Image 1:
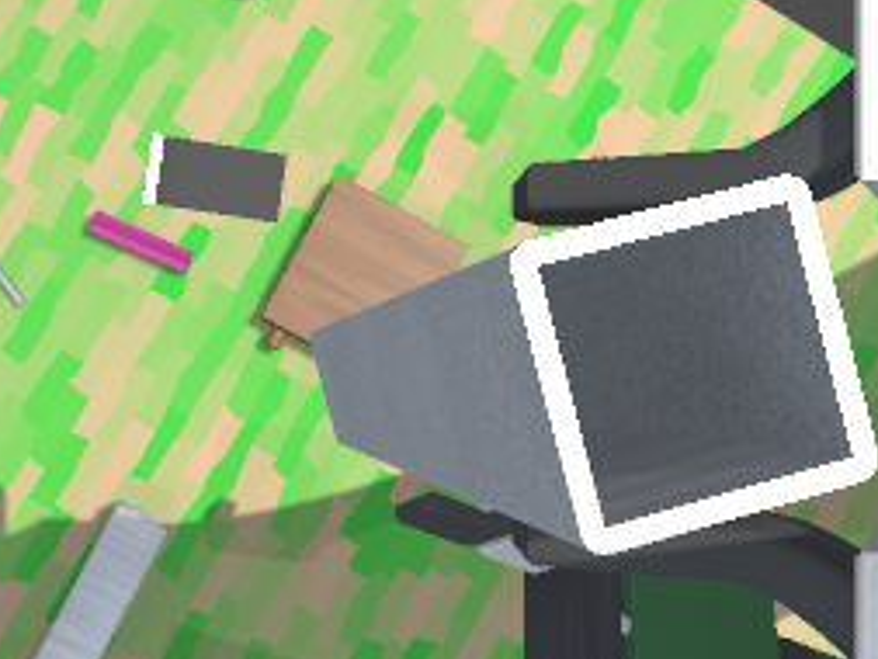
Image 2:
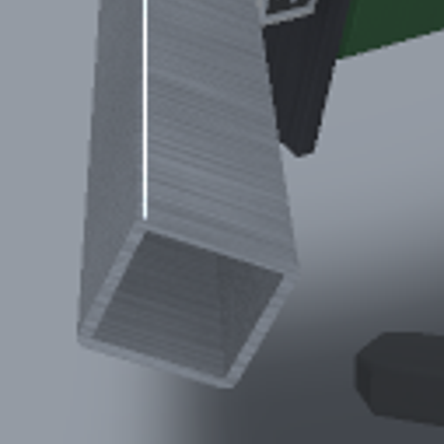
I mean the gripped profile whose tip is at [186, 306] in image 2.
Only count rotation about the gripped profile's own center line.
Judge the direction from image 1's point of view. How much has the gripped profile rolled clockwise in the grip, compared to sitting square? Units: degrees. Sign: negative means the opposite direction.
-14.6
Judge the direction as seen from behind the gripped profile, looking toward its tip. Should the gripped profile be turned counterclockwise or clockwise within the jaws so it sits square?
Clockwise
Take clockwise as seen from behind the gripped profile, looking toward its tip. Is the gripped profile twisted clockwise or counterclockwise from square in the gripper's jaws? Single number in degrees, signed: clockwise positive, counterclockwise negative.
-14.6
